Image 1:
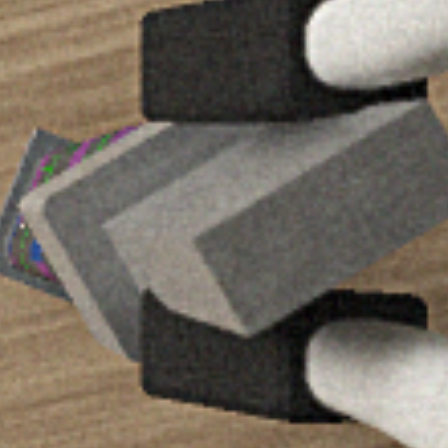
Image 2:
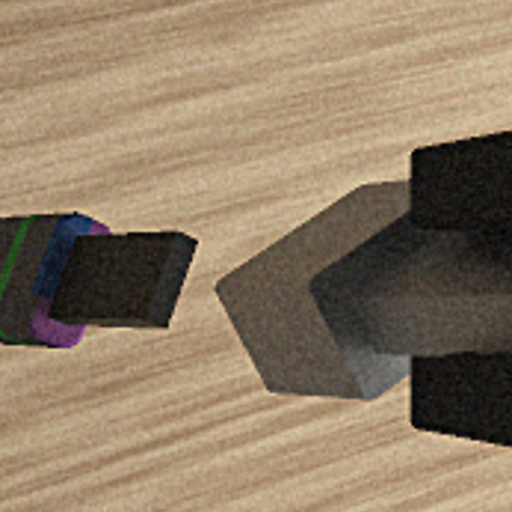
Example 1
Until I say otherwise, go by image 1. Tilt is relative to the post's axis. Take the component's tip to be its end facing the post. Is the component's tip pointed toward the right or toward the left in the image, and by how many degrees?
Toward the left, 2°
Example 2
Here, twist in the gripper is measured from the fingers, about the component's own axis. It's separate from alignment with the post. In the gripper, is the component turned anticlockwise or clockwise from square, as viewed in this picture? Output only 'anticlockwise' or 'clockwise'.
anticlockwise
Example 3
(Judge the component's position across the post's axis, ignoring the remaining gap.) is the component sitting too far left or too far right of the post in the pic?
too far left
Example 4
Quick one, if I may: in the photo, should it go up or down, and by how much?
Down, 0.7 mm
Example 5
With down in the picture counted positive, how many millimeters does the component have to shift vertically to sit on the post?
0.7 mm
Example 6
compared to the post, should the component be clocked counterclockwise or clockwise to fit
counterclockwise
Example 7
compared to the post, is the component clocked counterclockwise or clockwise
clockwise
